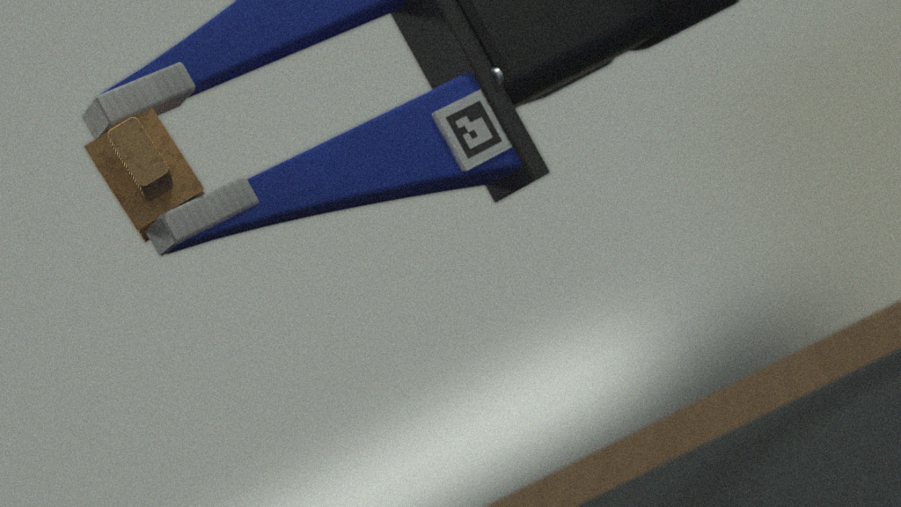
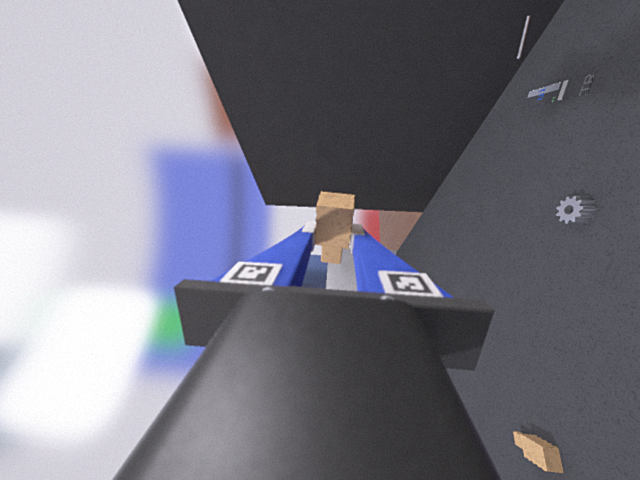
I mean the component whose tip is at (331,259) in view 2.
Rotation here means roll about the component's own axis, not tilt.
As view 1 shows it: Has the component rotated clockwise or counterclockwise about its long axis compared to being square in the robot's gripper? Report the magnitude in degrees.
4° counterclockwise
